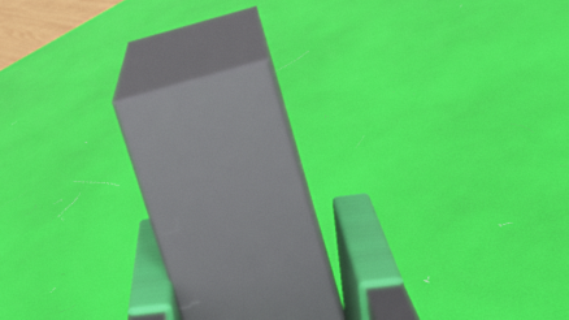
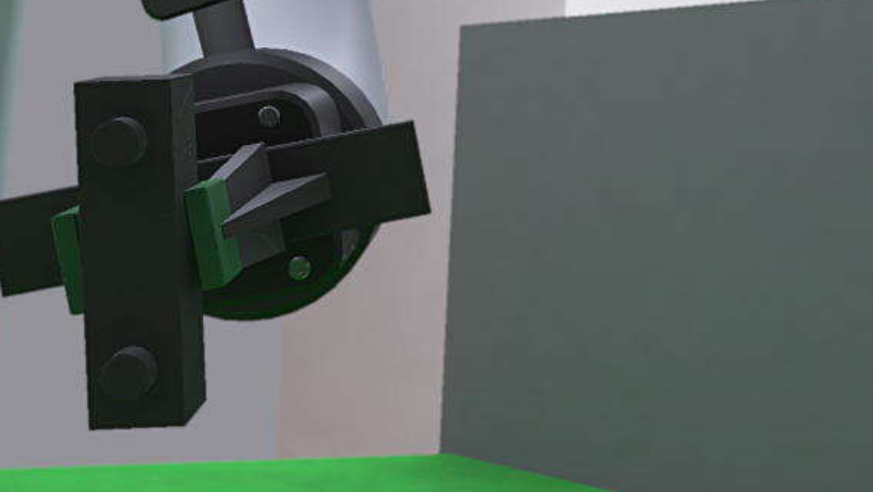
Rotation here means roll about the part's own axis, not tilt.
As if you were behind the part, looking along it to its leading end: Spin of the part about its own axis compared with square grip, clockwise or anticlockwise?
Anticlockwise
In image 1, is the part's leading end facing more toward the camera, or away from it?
Away
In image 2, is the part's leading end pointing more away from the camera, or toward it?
Toward
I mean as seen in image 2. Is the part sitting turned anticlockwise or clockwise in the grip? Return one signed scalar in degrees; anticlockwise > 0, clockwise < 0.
-8.9
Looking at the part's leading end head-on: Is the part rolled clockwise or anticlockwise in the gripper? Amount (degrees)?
Clockwise, 8.9 degrees
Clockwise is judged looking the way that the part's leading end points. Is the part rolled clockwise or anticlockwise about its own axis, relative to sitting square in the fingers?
Anticlockwise
